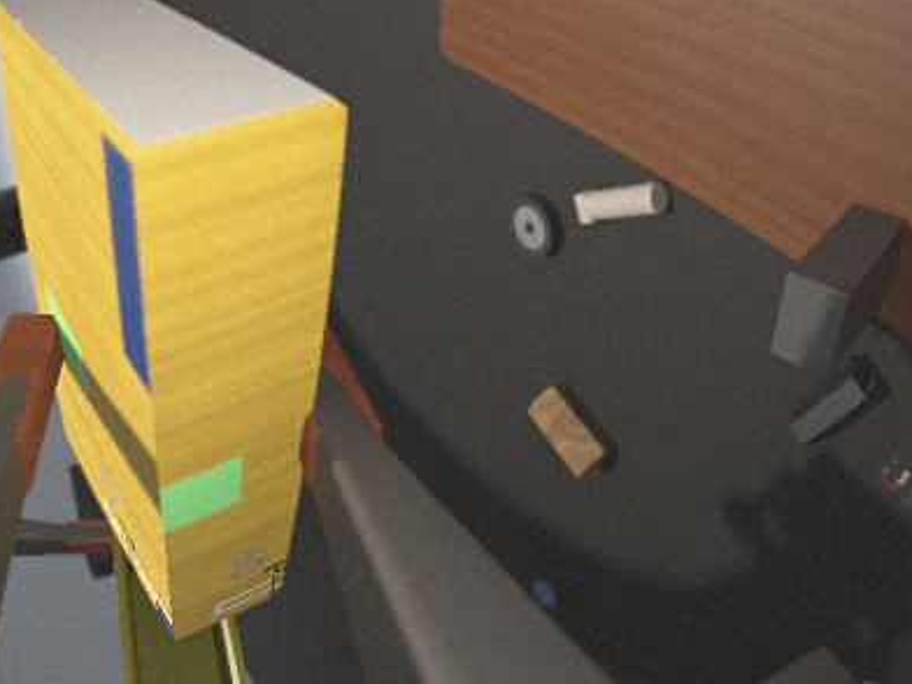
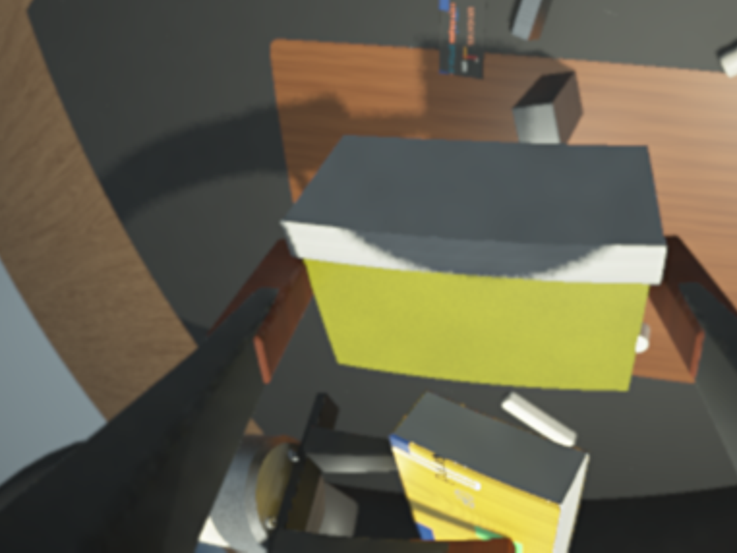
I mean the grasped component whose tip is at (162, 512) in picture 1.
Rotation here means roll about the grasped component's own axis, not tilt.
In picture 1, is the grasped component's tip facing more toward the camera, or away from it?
away
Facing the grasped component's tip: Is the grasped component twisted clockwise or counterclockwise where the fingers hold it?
clockwise
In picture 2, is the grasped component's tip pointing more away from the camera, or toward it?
toward
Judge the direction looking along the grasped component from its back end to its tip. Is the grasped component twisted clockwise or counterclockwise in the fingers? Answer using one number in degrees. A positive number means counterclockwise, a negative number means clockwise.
+24
